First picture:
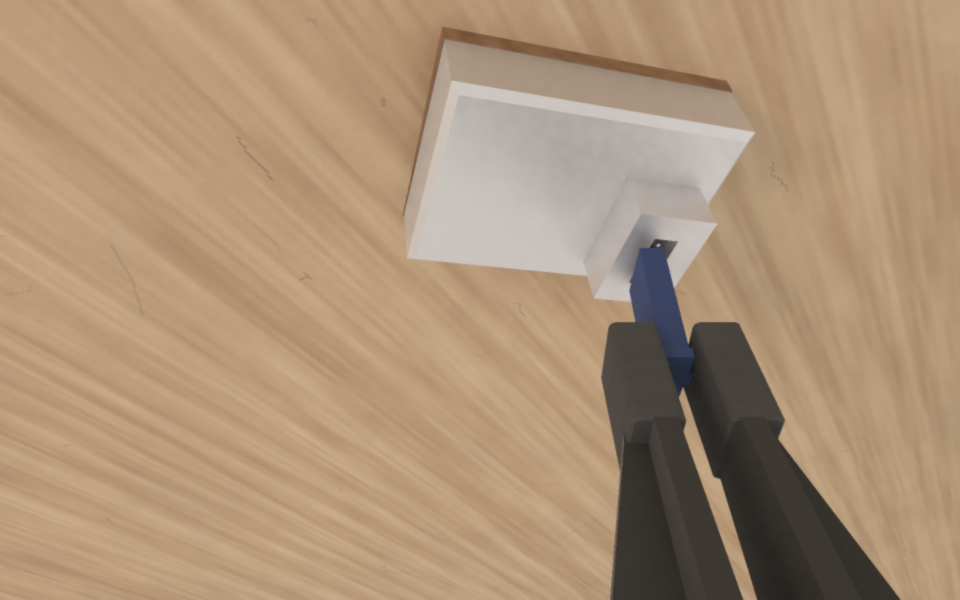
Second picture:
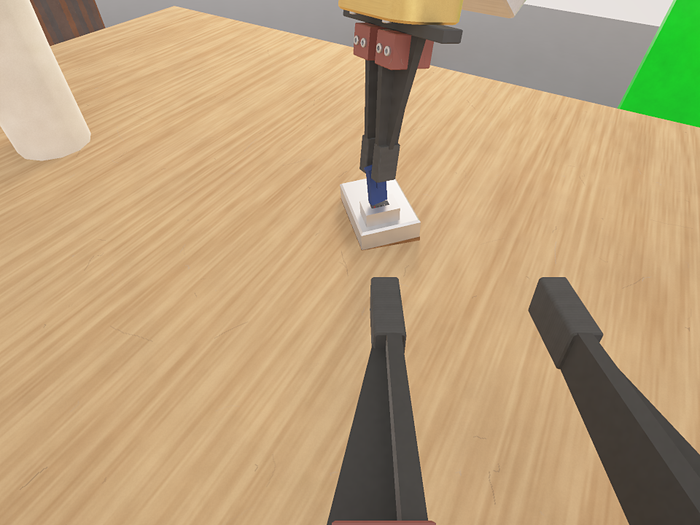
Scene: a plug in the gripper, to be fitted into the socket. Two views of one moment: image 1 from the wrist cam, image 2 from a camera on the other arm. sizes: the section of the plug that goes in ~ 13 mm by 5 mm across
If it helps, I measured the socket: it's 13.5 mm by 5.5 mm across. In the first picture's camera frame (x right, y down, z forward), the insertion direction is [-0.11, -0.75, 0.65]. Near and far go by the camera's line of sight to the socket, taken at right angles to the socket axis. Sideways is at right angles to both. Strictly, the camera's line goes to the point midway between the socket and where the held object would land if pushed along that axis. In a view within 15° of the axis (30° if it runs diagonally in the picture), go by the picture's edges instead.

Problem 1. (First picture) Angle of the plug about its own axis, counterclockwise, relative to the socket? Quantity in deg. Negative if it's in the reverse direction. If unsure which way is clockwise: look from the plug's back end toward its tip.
+15
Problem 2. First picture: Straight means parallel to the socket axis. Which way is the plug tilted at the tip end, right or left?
Right
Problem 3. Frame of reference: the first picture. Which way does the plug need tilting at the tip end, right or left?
Left
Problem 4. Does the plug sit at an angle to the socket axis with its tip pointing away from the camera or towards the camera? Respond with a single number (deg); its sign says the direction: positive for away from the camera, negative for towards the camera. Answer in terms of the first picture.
+3
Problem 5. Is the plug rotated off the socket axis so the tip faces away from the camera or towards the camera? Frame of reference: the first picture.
Away
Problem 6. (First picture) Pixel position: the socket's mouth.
(652,262)
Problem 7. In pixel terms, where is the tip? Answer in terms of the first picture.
(645,268)
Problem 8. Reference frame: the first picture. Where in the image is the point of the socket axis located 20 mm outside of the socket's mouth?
(681,336)
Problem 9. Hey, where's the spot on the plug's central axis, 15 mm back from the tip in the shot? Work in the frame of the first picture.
(657,323)
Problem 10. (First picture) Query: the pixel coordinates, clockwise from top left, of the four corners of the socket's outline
(654,238), (678,241), (650,285), (628,282)
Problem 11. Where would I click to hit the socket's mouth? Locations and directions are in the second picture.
(379,204)
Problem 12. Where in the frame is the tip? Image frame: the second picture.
(378,201)
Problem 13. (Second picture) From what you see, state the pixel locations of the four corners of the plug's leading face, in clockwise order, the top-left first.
(368,202), (383,196), (387,199), (372,206)
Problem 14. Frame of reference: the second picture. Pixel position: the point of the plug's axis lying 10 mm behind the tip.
(377,189)
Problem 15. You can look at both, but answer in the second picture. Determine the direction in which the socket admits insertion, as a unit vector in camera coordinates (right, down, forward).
[0.05, 0.66, 0.75]
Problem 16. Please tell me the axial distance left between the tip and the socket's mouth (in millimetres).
1.5
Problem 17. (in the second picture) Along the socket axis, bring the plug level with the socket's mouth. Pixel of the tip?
(378,202)
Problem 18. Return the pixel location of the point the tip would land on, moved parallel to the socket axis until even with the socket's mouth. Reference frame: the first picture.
(643,263)
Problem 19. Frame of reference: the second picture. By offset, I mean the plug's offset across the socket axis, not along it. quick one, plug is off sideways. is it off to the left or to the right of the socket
to the left
